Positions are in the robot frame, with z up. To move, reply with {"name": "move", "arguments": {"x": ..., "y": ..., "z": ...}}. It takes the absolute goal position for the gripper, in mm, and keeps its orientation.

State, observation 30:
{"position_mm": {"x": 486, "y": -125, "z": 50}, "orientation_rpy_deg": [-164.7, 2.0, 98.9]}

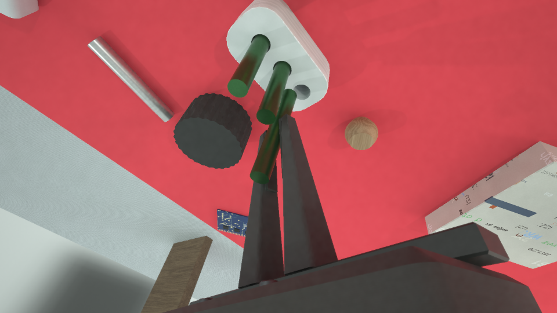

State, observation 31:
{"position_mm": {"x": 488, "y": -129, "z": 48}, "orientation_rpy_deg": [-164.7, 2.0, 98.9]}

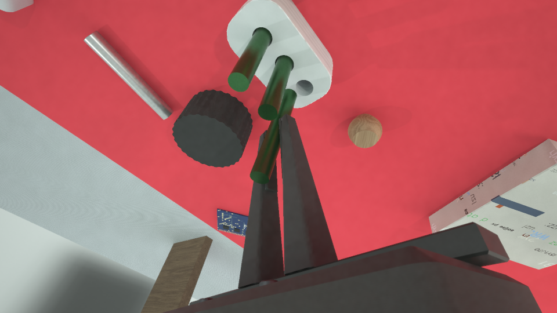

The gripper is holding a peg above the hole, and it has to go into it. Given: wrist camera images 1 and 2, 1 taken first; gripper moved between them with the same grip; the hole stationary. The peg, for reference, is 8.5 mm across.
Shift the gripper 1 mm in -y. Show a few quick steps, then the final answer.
Now at {"x": 488, "y": -129, "z": 48}
Move by {"x": 0, "y": -1, "z": 0}
x: 488 + 0 = 488
y: -129 - 1 = -130
z: 48 + 0 = 48
=> {"name": "move", "arguments": {"x": 488, "y": -130, "z": 48}}
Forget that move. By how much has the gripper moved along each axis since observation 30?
{"x": 2, "y": -4, "z": -2}
